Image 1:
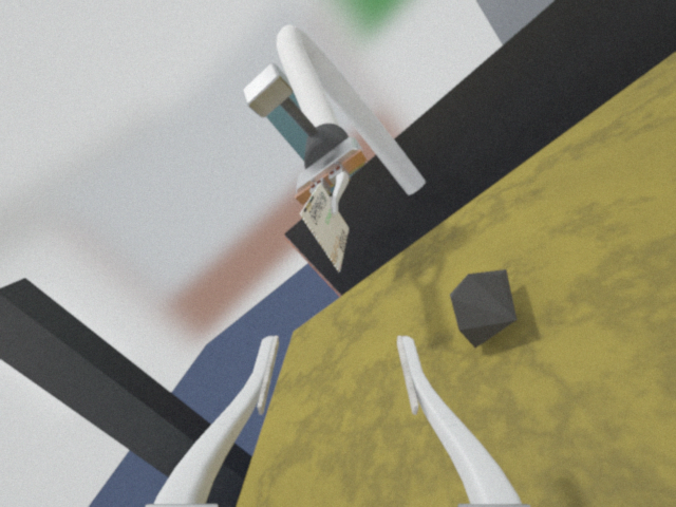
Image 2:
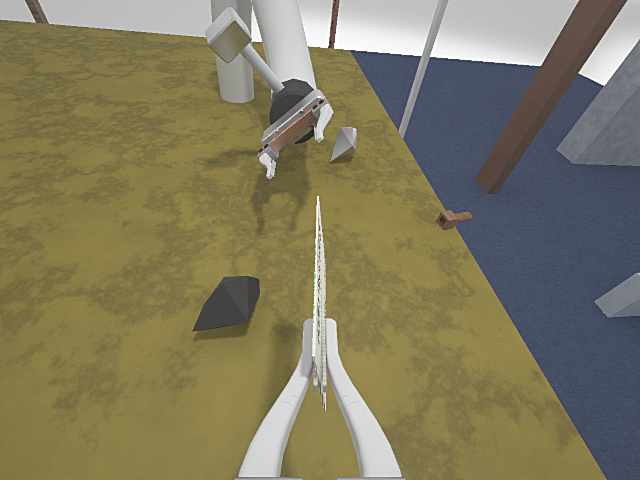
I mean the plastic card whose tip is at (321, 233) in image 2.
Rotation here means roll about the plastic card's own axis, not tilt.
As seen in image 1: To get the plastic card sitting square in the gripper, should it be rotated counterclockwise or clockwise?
Counterclockwise
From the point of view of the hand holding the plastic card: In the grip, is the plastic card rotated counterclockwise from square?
Yes
